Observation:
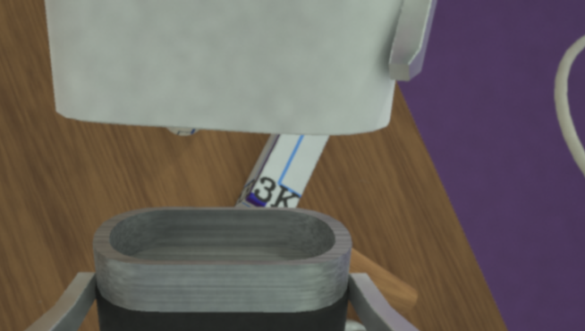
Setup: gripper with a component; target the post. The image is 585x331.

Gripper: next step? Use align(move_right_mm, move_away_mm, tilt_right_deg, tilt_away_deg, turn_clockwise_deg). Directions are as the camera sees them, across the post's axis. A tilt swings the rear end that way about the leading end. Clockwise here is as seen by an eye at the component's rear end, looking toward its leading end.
align(0.6, 7.3, -1, -2, -13)
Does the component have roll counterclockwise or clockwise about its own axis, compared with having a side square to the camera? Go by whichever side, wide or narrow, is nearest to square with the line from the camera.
Clockwise
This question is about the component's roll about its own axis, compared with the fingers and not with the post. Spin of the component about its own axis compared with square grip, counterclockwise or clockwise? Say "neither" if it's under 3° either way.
Counterclockwise
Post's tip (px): (221, 232)
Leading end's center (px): (218, 111)
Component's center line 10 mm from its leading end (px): (219, 52)
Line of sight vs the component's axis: 80°
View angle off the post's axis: 65°
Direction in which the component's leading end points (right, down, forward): [-0.01, 0.93, 0.36]
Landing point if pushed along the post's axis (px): (218, 247)
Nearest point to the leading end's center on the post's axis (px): (222, 103)
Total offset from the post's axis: 7.3 mm
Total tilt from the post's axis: 2°
